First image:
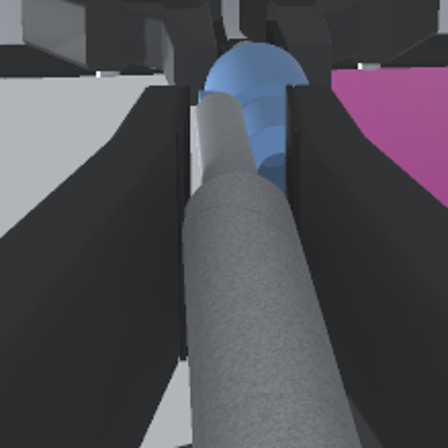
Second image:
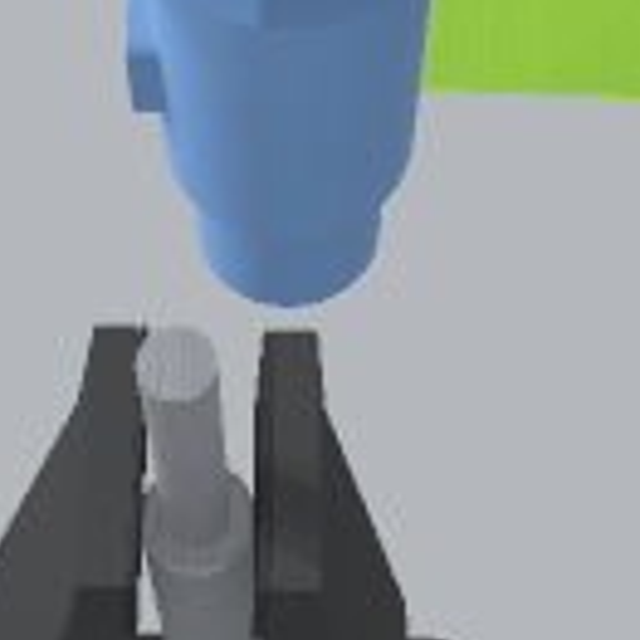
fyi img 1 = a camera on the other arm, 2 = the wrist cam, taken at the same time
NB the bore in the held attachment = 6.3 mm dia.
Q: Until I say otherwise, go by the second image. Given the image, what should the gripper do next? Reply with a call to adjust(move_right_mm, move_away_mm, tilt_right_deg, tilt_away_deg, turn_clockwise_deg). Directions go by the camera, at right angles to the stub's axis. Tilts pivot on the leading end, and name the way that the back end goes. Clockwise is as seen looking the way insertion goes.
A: adjust(-8.8, -9.0, 0, 0, 0)

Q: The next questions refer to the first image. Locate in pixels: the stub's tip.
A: [218, 115]

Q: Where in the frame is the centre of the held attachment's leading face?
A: [280, 176]

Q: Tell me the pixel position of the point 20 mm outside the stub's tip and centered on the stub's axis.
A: [211, 71]

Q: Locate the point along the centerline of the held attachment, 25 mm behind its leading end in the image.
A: [262, 115]

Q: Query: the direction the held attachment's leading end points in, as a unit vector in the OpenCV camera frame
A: [0.07, 0.16, -0.98]

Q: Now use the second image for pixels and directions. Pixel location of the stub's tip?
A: [176, 363]

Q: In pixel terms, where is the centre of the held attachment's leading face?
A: [288, 226]

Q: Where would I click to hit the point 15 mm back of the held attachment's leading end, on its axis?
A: [288, 117]

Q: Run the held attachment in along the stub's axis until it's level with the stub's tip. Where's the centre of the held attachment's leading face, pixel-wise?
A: [288, 247]

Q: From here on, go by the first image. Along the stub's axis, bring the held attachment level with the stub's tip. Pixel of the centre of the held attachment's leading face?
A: [283, 185]

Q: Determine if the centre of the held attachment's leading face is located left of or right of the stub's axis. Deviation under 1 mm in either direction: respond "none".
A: right

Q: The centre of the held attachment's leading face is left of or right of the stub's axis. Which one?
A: right
